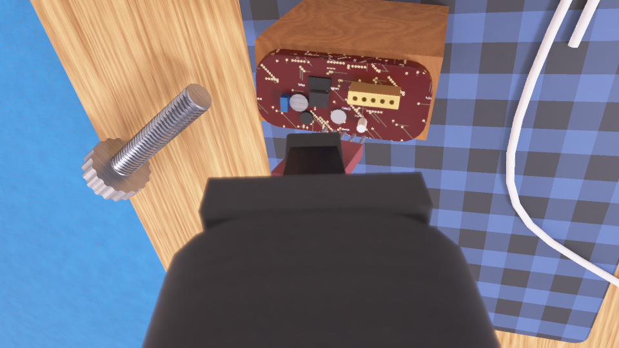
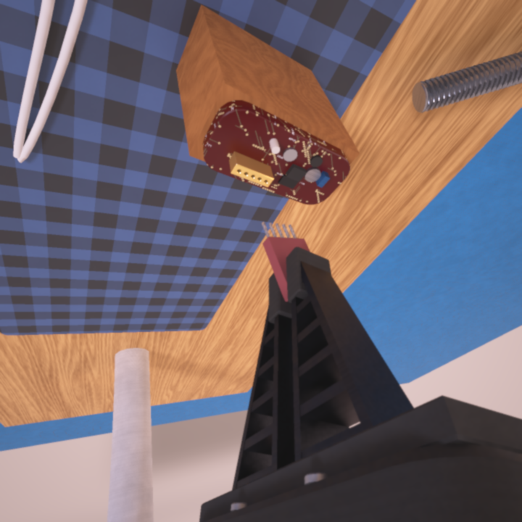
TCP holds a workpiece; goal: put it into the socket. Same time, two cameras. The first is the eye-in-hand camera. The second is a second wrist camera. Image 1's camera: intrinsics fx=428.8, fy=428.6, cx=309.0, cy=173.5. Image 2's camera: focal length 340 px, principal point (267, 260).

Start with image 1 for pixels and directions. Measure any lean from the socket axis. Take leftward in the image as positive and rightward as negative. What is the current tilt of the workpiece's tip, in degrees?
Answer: -13°
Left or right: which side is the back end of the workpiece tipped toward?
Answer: Left
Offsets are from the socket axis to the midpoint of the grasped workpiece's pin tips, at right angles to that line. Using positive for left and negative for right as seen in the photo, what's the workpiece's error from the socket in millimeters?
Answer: +7 mm
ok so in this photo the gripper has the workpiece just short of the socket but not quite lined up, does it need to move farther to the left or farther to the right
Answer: farther to the right
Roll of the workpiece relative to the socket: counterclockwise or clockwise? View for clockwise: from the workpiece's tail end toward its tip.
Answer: Counterclockwise
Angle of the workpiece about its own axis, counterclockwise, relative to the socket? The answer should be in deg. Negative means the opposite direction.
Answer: 2
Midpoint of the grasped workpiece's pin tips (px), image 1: (344, 133)
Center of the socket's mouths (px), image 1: (373, 100)
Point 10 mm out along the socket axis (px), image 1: (370, 112)
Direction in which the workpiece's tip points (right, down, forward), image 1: [0.41, -0.50, 0.76]
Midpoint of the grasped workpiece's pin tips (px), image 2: (276, 224)
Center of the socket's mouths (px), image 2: (253, 176)
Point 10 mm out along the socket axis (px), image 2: (256, 191)
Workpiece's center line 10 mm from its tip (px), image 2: (285, 243)
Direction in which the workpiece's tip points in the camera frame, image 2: [-0.32, -0.83, 0.45]
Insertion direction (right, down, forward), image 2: [-0.16, -0.79, 0.59]
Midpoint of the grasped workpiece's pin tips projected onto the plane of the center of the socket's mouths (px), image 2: (266, 181)
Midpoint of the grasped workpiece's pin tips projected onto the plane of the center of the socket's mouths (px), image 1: (354, 99)
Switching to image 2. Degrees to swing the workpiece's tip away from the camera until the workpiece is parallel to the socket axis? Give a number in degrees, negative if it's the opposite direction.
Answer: 10
